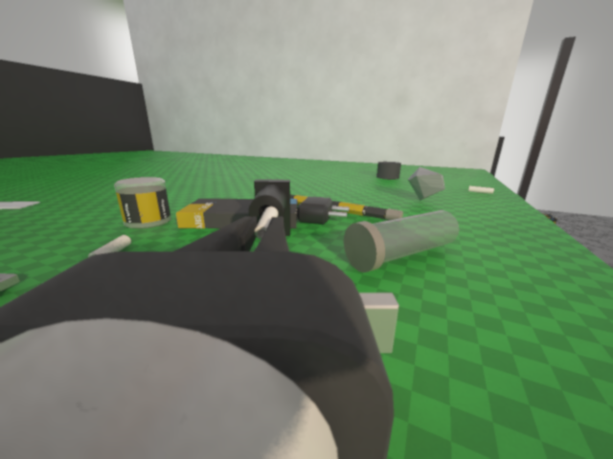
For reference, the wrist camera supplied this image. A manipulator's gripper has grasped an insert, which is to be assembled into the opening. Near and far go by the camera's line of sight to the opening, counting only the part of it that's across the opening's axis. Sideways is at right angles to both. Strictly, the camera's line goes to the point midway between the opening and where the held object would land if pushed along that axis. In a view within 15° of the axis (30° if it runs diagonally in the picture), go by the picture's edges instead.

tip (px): (271, 213)
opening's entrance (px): (266, 212)
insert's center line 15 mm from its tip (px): (266, 222)
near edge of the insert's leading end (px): (273, 207)
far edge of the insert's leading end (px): (269, 218)
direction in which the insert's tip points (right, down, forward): [0.04, -0.40, 0.91]
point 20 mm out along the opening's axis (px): (261, 222)
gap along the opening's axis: 6 mm
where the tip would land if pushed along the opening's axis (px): (272, 210)

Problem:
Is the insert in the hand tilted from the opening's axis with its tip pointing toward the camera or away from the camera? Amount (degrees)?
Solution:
toward, 4°

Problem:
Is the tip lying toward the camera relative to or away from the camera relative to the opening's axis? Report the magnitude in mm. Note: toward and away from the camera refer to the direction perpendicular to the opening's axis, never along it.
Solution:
toward, 3 mm

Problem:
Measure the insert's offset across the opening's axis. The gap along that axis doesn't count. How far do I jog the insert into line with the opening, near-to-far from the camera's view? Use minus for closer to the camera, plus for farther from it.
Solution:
+3 mm

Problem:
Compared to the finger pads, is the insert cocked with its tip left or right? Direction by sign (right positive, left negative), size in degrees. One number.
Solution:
2
